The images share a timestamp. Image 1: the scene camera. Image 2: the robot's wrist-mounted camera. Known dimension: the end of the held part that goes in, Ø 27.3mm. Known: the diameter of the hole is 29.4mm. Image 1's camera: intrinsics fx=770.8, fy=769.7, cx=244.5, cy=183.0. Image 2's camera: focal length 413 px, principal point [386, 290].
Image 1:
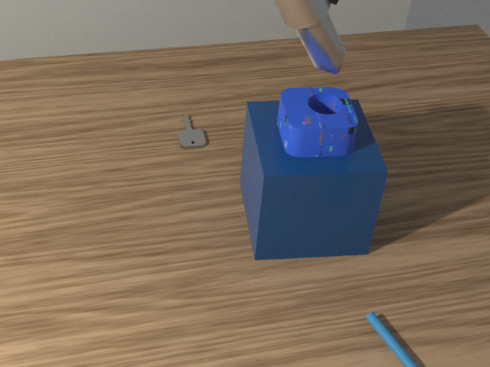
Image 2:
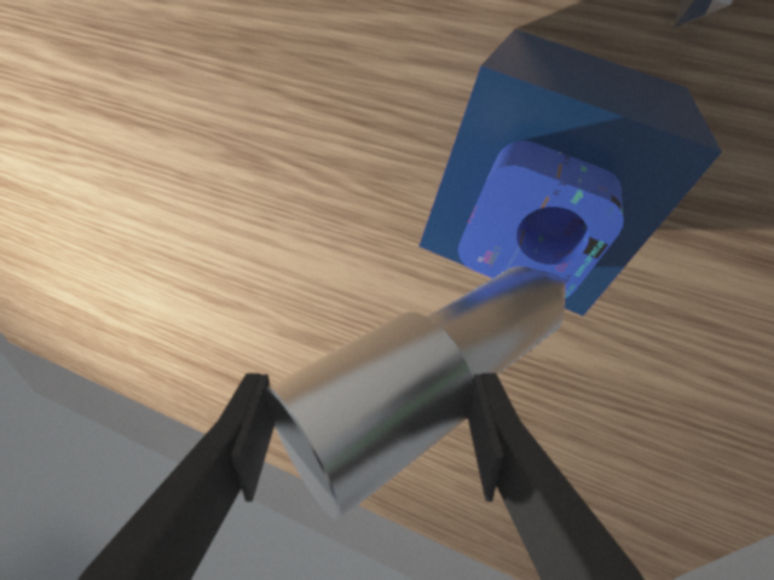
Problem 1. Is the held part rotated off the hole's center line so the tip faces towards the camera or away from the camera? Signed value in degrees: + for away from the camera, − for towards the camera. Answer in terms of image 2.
6
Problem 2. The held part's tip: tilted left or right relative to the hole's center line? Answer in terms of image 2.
right
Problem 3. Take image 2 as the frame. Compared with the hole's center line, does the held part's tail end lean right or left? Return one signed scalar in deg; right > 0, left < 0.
-29
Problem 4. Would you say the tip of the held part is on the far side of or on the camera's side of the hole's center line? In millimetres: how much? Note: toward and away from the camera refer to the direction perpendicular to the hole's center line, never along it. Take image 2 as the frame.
0.9 mm to the far side
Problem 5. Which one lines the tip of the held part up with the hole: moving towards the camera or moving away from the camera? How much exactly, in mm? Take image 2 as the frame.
0.9 mm towards
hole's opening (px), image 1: [325, 103]
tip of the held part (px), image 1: [335, 70]
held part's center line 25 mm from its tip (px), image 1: [325, 48]
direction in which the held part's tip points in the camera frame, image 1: [0.41, 0.57, 0.71]
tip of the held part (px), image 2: [555, 284]
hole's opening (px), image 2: [551, 237]
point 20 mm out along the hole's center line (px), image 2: [546, 262]
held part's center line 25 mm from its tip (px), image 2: [513, 311]
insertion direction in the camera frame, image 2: [0.37, -0.61, 0.70]
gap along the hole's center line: 32.1 mm
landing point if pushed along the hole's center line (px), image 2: [561, 239]
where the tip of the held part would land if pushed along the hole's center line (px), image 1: [330, 103]
